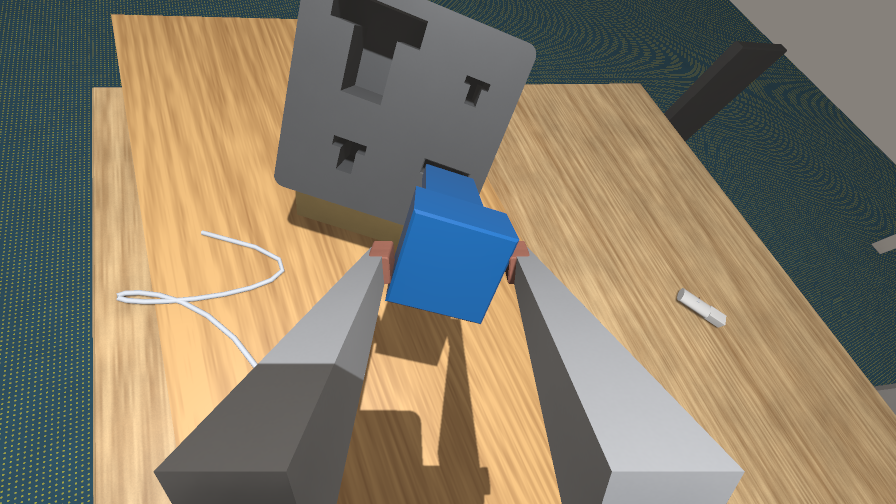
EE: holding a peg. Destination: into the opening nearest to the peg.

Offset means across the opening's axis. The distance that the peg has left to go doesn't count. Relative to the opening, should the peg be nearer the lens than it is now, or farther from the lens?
Farther

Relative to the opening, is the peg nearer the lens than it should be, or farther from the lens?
Nearer

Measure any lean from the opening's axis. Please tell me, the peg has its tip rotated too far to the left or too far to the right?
Too far to the left.

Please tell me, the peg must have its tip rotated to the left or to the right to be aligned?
To the right.

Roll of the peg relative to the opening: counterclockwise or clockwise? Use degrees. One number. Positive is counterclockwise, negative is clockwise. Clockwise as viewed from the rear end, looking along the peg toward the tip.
+1

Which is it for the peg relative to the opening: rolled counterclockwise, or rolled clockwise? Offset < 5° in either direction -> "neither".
neither
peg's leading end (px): (442, 194)
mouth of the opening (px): (439, 188)
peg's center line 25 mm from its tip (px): (443, 209)
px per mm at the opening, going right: 1.6
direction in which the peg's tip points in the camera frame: [-0.05, -0.45, 0.89]
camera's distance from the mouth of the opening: 24.9 cm
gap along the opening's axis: 25.6 mm
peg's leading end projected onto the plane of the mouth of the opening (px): (443, 180)
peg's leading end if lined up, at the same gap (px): (438, 202)
